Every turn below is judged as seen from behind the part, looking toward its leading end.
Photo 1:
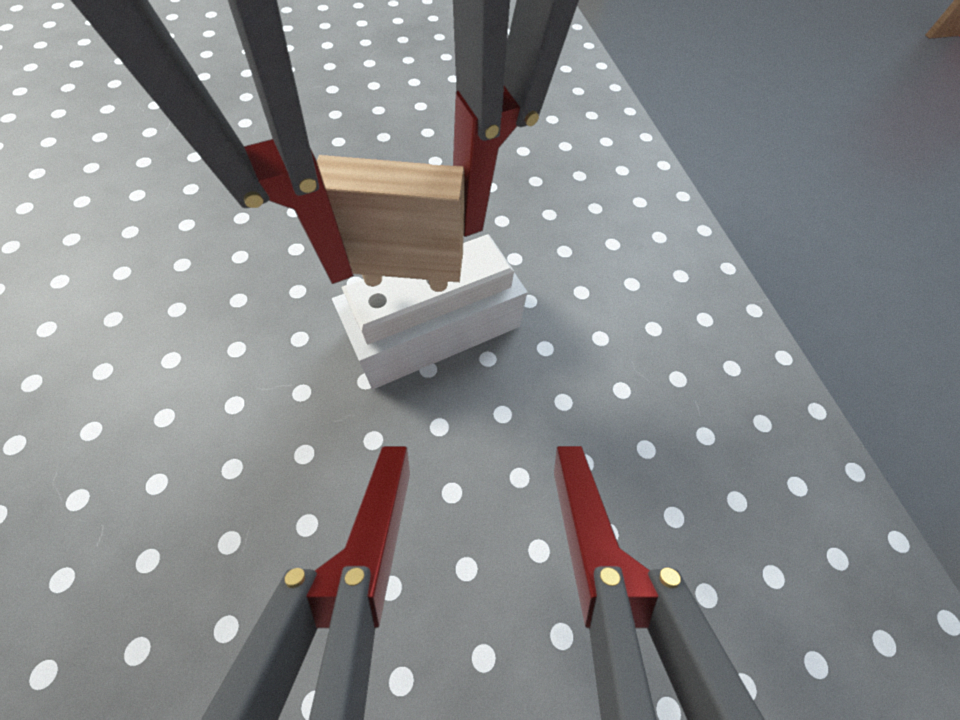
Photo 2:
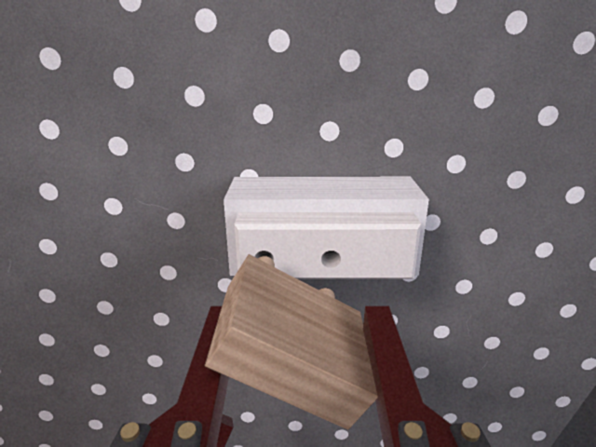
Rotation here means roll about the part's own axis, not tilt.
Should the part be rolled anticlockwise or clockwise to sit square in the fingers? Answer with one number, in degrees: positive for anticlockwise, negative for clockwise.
+31
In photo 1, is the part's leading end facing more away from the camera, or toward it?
away
